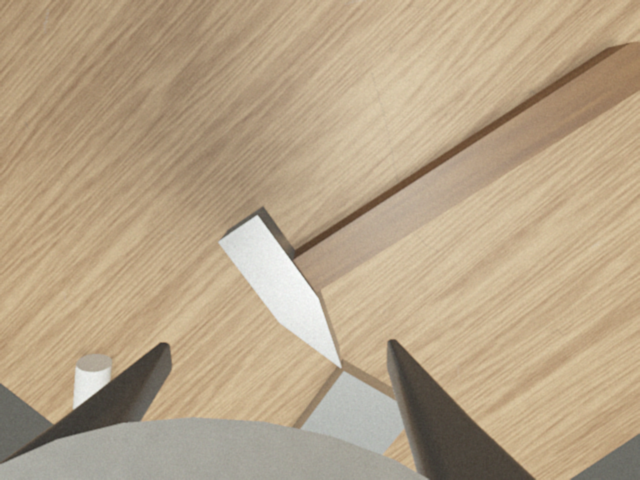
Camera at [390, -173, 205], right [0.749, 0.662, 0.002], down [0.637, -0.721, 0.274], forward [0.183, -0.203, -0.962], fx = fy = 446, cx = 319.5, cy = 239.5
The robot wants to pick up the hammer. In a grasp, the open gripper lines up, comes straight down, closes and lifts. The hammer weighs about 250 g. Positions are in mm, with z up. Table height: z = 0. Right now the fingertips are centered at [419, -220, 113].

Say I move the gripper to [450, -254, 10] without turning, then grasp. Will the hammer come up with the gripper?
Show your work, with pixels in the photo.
Open fingertips: [249, 328] and [353, 327]
Their height above the table: 10 mm
Way in: clear.
The fingers overlap it by 11 mm from their tips.
Width at the pads: 16 mm
Once gripped, the pads press on it about 15° from head-on.
Weight: about 250 g
Center of mass: [303, 267], 31 mm horizontally from the middle of where it's gripped
The pads can hold that.
Answer: Yes.

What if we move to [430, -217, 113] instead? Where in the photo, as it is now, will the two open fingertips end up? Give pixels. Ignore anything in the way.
[216, 373] and [428, 370]

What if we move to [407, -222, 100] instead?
[143, 309] and [338, 307]

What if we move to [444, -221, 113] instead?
[248, 419] and [454, 416]
